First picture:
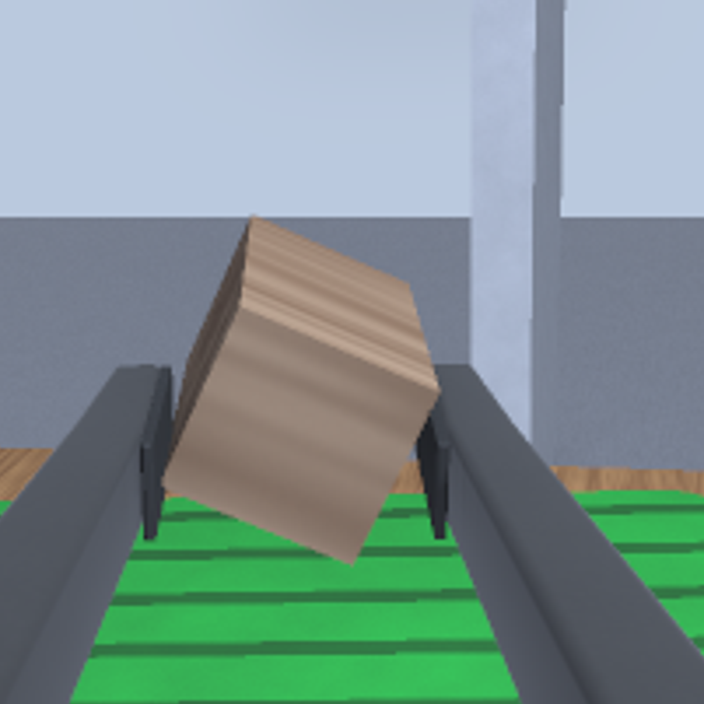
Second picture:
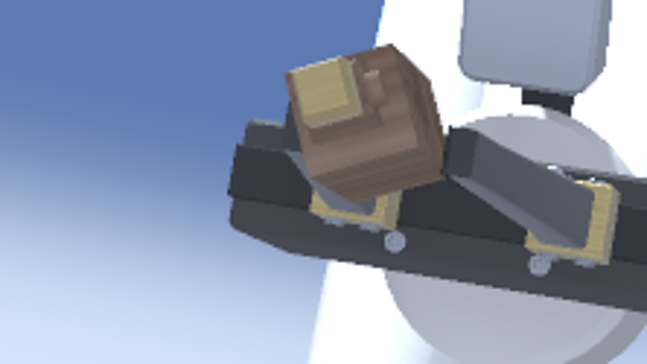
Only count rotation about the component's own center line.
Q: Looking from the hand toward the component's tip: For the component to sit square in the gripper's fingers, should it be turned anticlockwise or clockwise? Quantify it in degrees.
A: anticlockwise, 24°

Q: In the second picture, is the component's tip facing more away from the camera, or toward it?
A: toward

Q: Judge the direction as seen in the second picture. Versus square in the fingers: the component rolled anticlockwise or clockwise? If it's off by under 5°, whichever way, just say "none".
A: anticlockwise

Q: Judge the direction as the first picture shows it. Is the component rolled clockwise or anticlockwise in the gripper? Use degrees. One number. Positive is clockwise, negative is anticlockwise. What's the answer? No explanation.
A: +24
